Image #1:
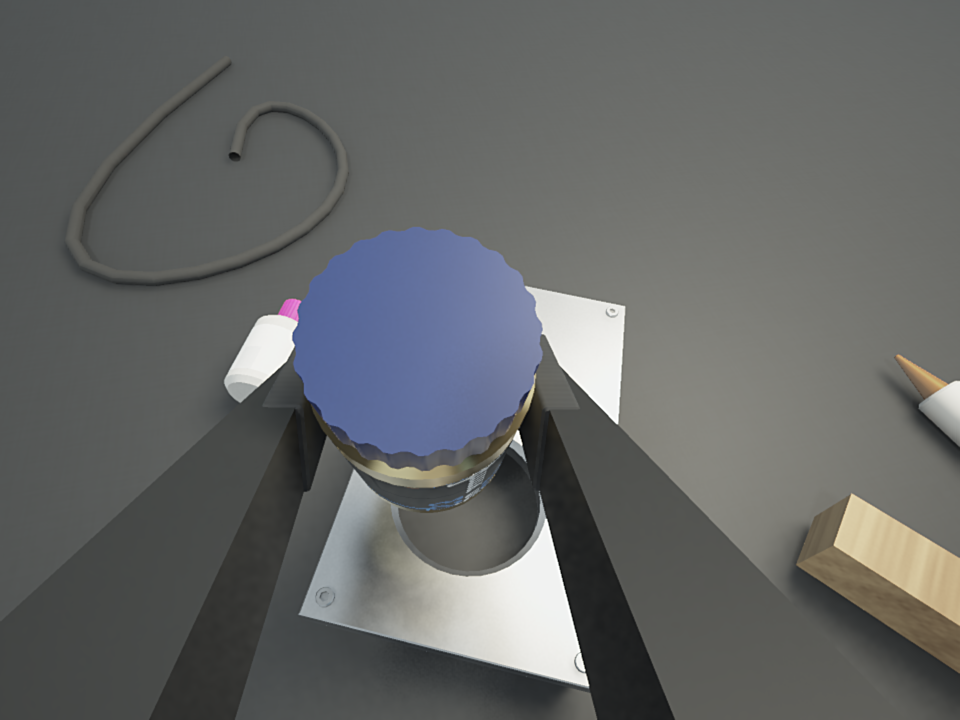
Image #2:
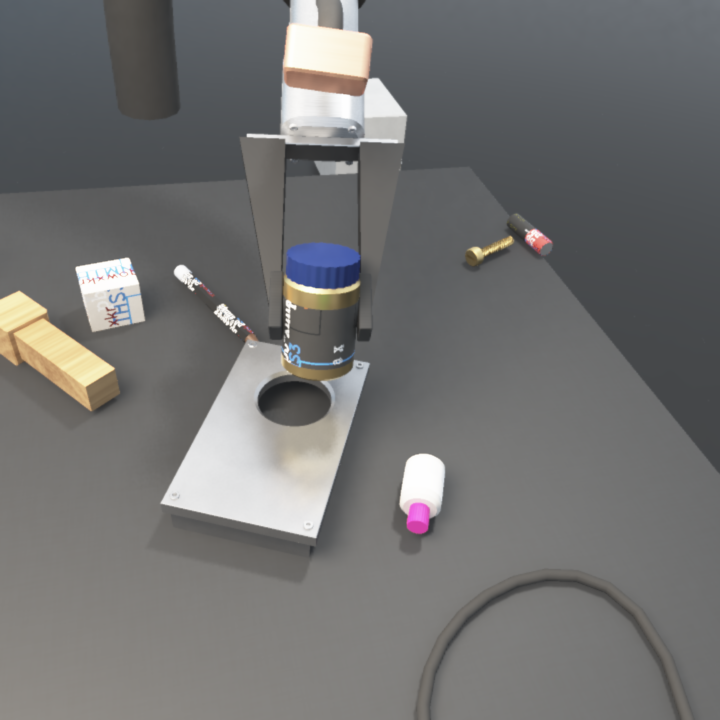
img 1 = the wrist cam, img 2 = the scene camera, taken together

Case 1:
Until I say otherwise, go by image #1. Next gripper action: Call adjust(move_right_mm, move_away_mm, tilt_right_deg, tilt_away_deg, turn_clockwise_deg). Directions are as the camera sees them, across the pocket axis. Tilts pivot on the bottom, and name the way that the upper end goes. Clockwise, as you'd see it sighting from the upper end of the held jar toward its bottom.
adjust(13.0, -3.6, 0, 14, 0)
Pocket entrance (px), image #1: [469, 494]
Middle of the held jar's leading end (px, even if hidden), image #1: [429, 434]
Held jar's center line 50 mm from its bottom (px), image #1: [422, 368]
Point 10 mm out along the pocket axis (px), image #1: [471, 481]
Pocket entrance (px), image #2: [294, 396]
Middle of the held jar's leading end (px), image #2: [317, 365]
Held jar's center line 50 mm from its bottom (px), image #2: [322, 283]
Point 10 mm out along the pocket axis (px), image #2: [294, 384]
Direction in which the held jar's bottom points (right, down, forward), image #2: [-0.08, 0.88, 0.46]
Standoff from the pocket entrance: 30.4 mm
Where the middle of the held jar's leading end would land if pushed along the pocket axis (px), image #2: [315, 402]
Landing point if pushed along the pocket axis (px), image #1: [429, 480]
